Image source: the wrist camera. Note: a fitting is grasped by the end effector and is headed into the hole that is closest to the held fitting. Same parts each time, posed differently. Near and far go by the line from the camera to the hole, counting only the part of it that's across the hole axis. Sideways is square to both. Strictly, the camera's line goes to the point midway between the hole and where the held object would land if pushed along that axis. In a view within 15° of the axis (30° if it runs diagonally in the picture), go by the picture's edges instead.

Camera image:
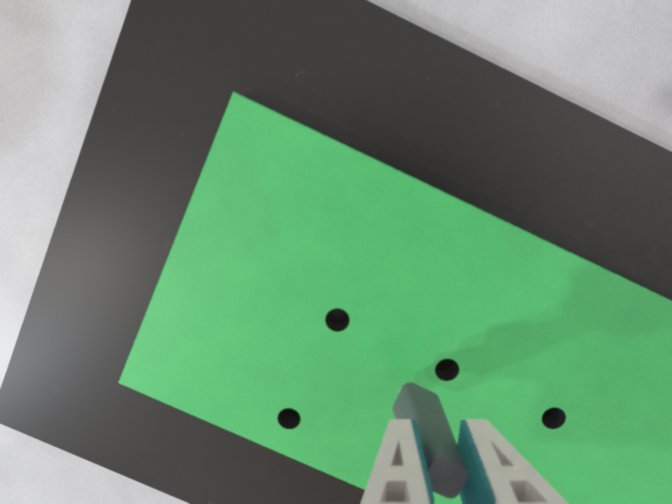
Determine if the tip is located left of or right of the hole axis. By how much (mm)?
left, 13 mm
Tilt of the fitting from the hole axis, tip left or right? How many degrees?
left, 4 degrees
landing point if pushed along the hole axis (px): [407, 382]

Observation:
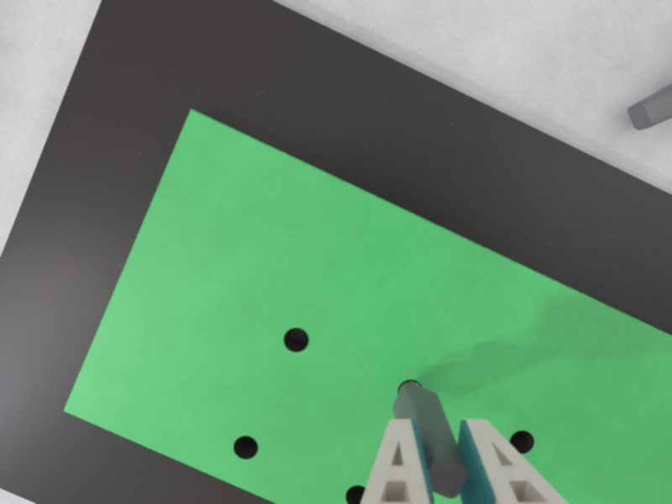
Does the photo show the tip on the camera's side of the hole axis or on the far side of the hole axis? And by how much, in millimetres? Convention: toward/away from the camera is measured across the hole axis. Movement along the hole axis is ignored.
0 mm
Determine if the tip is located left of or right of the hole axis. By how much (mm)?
0 mm
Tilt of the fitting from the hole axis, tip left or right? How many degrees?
0 degrees
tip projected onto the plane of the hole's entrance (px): [410, 391]

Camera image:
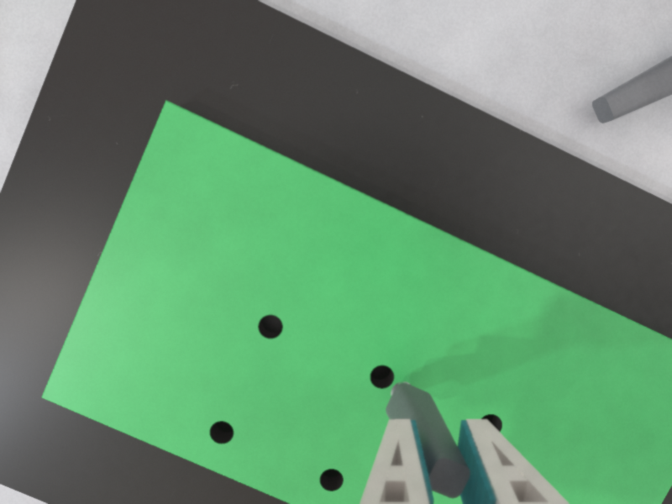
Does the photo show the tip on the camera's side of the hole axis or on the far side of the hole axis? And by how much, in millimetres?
far side, 5 mm
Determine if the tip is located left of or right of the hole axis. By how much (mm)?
right, 4 mm
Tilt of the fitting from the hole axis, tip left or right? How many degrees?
left, 3 degrees
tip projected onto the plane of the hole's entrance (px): [399, 386]

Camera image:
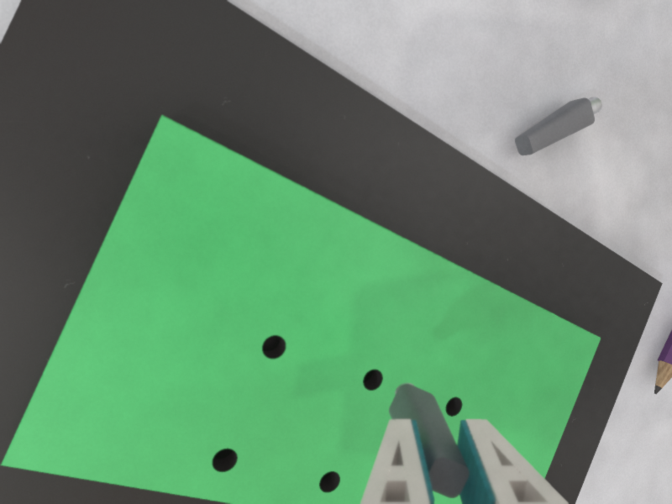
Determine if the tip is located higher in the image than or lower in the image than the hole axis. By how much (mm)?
higher, 3 mm
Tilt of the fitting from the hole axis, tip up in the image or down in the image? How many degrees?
up, 11 degrees
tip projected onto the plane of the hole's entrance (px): [376, 369]

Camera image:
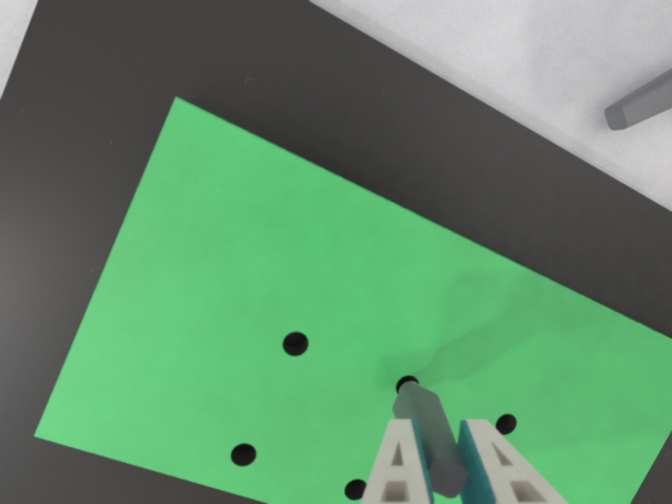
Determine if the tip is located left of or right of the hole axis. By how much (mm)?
0 mm
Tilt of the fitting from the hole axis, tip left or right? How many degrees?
right, 5 degrees
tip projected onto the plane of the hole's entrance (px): [407, 387]

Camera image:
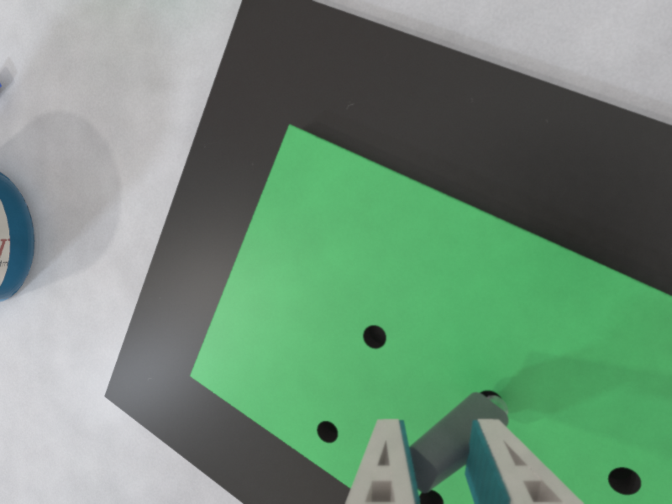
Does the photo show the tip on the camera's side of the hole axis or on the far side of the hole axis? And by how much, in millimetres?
0 mm
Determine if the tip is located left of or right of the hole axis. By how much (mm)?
right, 2 mm
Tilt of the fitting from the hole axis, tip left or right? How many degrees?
right, 22 degrees
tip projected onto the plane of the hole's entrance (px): [495, 404]

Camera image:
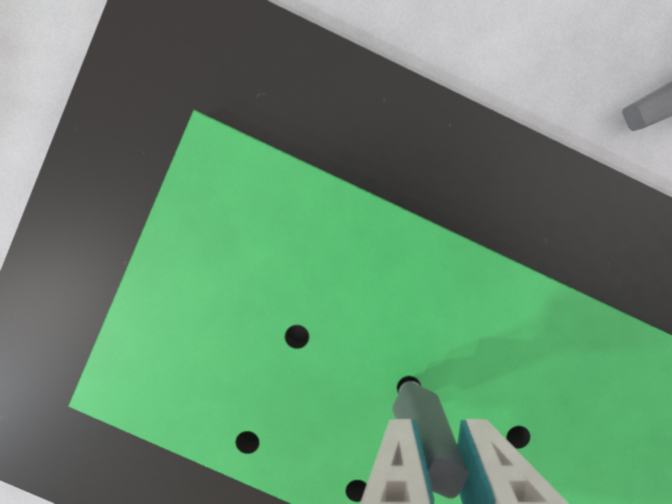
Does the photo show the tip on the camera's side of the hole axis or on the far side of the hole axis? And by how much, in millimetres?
0 mm
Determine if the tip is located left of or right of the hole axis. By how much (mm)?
0 mm
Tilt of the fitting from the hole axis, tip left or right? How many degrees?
0 degrees
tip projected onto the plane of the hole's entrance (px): [408, 388]

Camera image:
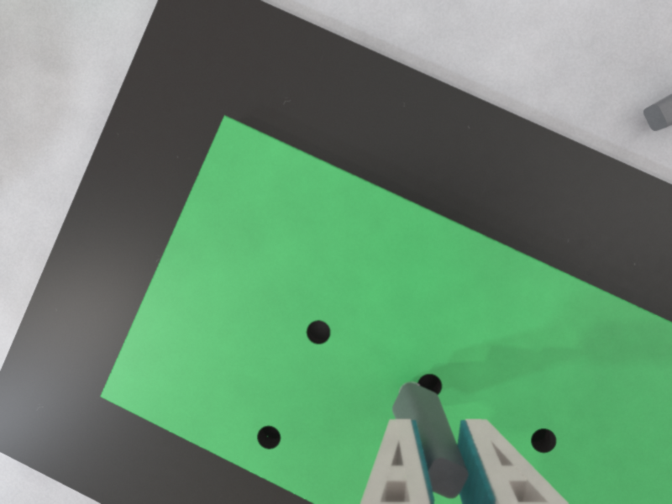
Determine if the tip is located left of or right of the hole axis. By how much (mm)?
left, 6 mm
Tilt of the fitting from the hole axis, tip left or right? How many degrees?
left, 2 degrees
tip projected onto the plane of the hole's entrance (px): [409, 388]
